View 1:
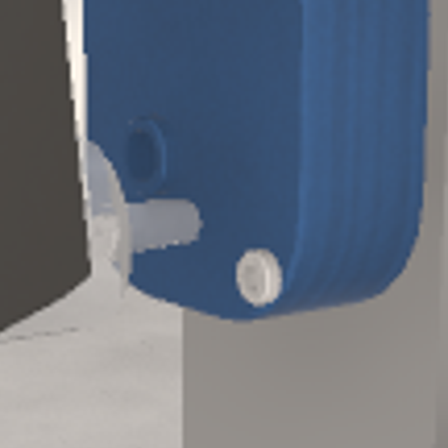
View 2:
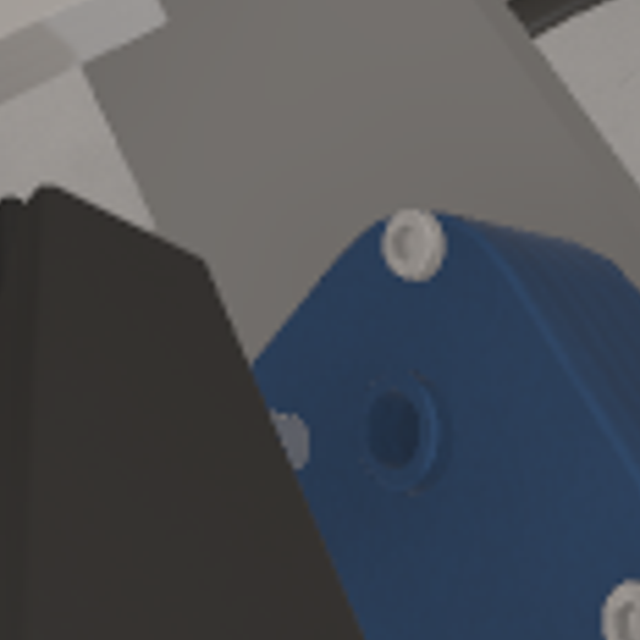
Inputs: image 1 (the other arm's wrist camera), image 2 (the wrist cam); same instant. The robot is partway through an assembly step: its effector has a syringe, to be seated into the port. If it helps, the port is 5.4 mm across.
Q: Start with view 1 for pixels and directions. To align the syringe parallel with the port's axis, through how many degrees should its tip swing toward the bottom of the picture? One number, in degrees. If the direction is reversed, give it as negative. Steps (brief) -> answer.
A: Tip at (188,221)
10 mm back along its center line: (99,230)
If it were straight, that would be at (99,230)
The difference has a component of 0.0 px toward the top of the picture
At about 10.88 px/mm, that's 0.0 / 10.88 = 0.0 mm
Its rear end leans asin(0.0 / 10) = 0° that way
Final answer: 0

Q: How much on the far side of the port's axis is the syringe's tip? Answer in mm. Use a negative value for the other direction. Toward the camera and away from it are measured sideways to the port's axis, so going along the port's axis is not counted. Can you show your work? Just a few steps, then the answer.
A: View 1: tip at (188,221), port at (140,156)
View 2: tip at (292,444), port at (392,429)
Let g be the gap along the axis, d the offset away from view 1's camera, and s the offset downward in view 1
s ≈ 6.7 mm
In view 1 it looks -4.1 mm out along the axis: 0.84 g + 0.55 d - 0.02 s = -4.1
In view 2 it looks 7.4 mm out along the axis: 0.7 g - 0.43 d + 0.57 s = 7.4
Solving: g = 0.4 mm, d = -7.8 mm
Final answer: -7.8
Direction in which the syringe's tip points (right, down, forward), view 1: [0.78, -0.13, 0.62]
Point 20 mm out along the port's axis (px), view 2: (183,398)
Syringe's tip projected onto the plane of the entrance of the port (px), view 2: (295,444)
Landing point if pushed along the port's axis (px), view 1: (191,220)
